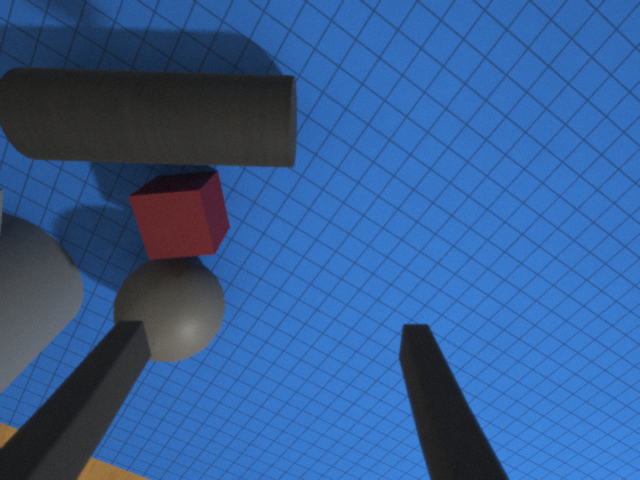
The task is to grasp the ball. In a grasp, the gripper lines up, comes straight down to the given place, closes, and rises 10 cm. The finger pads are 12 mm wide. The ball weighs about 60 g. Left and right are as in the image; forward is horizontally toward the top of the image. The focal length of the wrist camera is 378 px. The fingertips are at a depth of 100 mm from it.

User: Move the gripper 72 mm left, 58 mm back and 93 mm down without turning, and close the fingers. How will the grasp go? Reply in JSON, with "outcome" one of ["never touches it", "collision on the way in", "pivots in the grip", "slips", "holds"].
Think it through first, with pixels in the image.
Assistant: Open fingertips: (110, 308) and (231, 310)
Their height above the table: 30 mm
Way in: clear.
The fingers overlap it by 28 mm from their tips.
Width at the pads: 57 mm
Once gripped, the pads press on it head-on.
Weight: about 60 g
Center of mass: (172, 307), 1 mm horizontally from the middle of where it's gripped
The pads can hold that.
Answer: {"outcome": "holds"}
